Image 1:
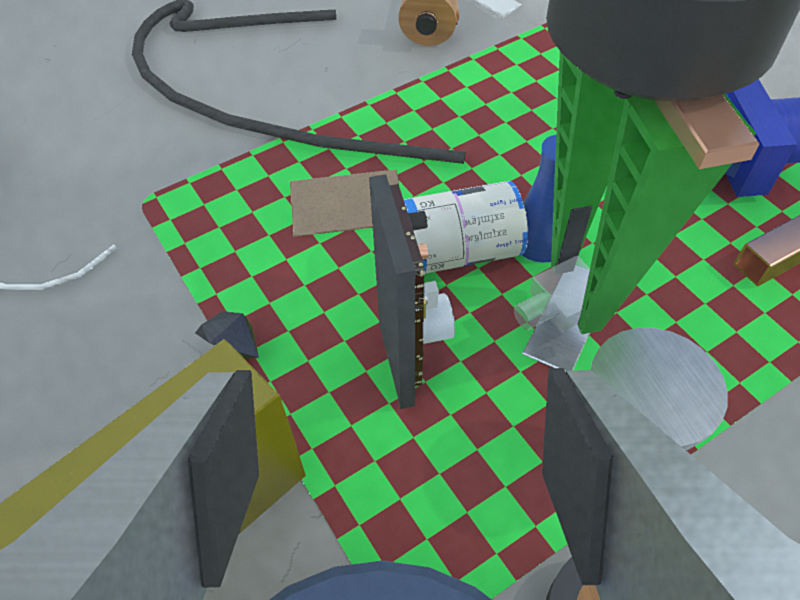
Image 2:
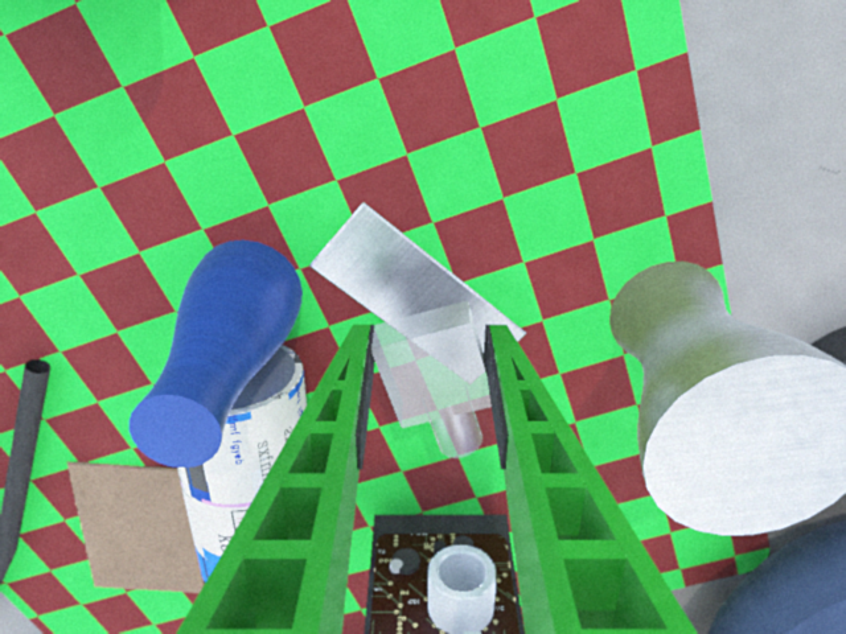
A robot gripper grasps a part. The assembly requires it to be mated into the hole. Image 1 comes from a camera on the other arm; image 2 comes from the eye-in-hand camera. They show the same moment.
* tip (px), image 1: (521, 317)
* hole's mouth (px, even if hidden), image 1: (449, 315)
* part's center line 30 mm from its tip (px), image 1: (583, 286)
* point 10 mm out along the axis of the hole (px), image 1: (475, 310)
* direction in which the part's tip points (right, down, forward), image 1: [-0.87, 0.41, -0.27]
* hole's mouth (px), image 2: (462, 570)
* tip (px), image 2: (461, 443)
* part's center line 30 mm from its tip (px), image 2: (425, 341)
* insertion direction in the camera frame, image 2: [0.00, 0.88, 0.48]
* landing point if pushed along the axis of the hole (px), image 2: (458, 531)
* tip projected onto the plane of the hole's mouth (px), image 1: (447, 332)
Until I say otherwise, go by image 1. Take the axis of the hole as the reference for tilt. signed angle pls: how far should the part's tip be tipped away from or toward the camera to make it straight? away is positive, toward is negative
+9°
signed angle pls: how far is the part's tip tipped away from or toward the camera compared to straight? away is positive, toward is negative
-9°
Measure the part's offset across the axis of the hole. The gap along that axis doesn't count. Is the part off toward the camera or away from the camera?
away from the camera
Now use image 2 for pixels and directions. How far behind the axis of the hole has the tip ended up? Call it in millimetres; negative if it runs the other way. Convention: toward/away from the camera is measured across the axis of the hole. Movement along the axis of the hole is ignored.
12
